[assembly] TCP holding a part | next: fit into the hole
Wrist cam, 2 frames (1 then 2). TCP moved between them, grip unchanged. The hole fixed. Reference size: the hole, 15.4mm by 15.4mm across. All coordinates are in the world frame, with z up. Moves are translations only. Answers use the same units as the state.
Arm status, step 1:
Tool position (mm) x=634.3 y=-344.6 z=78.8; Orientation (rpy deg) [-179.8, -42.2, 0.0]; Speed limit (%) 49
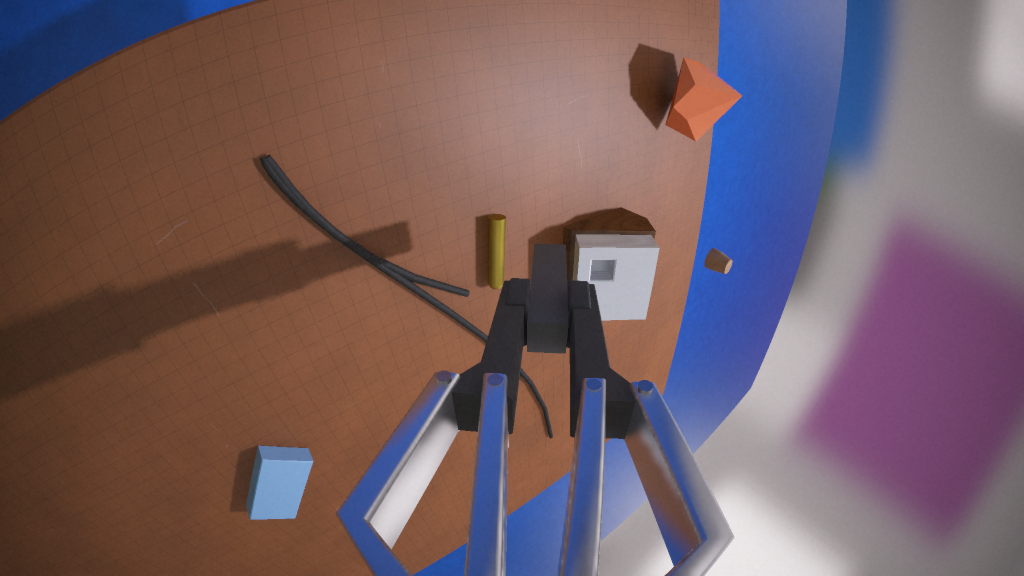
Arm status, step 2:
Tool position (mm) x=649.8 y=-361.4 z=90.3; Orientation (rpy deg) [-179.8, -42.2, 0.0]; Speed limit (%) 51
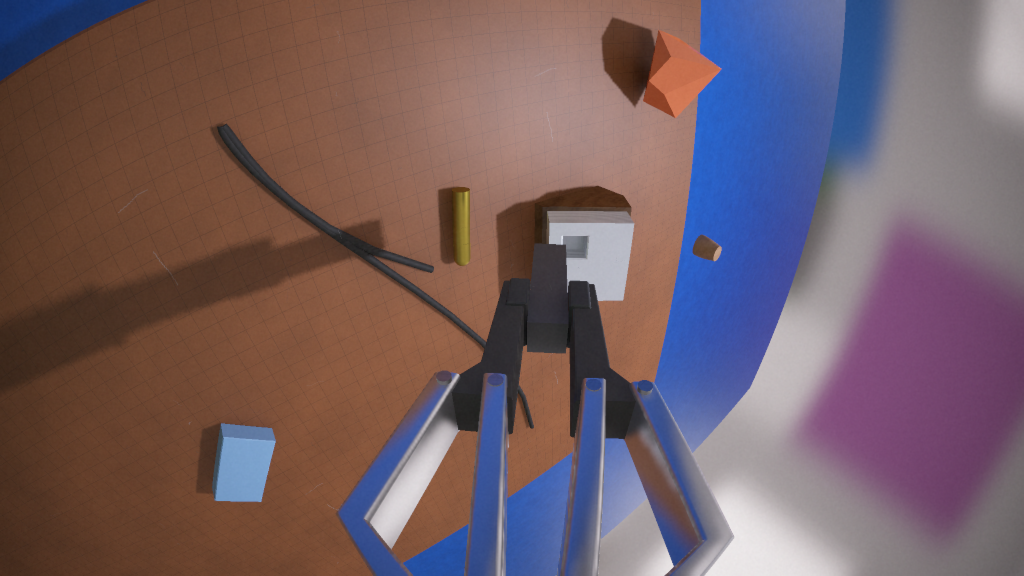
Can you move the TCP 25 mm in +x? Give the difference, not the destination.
x=25.0 y=0.0 z=0.0
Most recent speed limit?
51%
